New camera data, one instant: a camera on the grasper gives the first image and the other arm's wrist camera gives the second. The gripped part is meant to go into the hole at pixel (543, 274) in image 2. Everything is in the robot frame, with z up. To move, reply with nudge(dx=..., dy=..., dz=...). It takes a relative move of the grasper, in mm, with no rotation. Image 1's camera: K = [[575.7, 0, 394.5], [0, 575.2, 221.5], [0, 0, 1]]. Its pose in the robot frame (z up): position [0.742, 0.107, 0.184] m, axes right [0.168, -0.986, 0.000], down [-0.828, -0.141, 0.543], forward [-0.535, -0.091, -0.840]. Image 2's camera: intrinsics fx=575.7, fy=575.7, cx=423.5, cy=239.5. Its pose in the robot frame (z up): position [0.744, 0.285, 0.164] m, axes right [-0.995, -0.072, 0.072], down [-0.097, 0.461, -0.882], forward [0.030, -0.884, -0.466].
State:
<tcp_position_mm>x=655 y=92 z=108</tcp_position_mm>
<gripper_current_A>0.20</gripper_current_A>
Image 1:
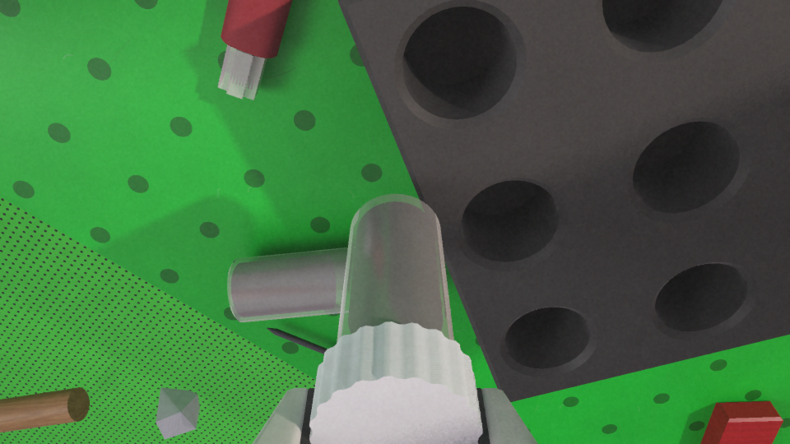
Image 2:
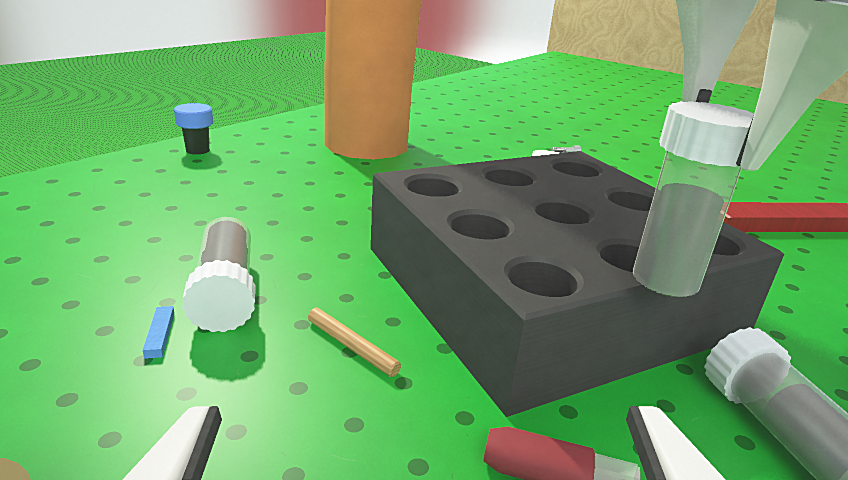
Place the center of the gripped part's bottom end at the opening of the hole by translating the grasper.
nudge(dx=44, dy=-8, dz=-7)
